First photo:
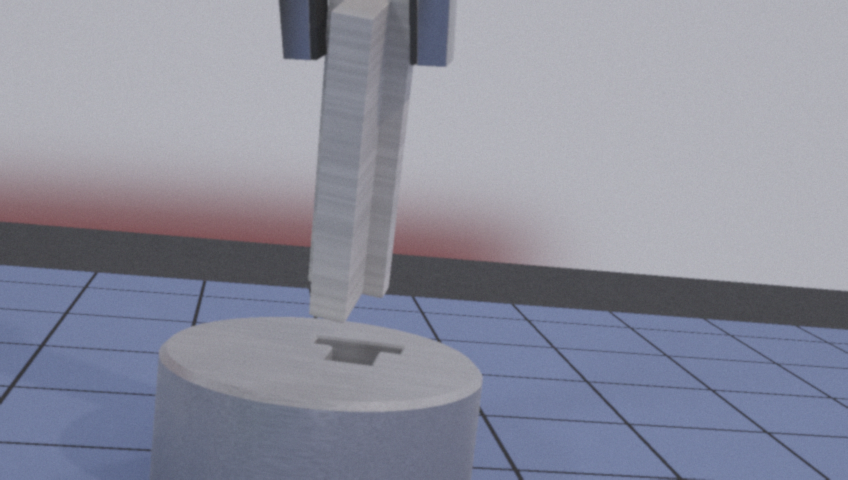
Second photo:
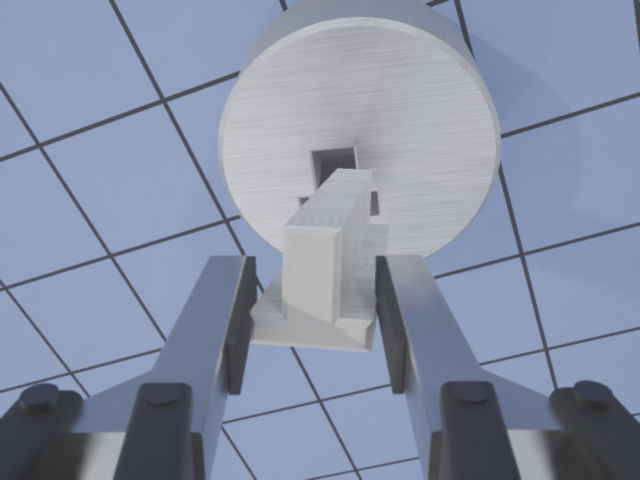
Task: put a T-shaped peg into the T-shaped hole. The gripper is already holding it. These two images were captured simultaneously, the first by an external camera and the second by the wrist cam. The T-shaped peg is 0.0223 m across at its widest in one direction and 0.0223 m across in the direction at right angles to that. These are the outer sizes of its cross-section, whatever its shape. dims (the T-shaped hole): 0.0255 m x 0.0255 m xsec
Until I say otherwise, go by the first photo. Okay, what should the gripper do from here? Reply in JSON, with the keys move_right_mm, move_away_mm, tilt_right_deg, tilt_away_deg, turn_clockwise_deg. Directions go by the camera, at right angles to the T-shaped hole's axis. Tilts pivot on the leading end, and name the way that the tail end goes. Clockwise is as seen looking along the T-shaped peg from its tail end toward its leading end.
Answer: {"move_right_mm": 5.5, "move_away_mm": -0.4, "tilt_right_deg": 0, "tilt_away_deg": 21, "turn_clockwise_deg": -7}
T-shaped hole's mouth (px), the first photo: (353,351)
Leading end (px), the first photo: (339,301)
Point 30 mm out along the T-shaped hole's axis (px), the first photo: (364,247)
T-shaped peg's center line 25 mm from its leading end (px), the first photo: (346,224)
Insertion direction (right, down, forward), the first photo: [-0.11, 0.98, 0.15]
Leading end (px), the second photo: (353,205)
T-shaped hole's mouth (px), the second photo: (337,186)
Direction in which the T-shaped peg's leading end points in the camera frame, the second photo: [0.14, -0.22, 0.97]
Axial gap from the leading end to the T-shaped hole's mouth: 0.0139 m
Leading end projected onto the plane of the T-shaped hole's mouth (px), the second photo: (353,183)
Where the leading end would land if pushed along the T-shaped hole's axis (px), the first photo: (334,348)
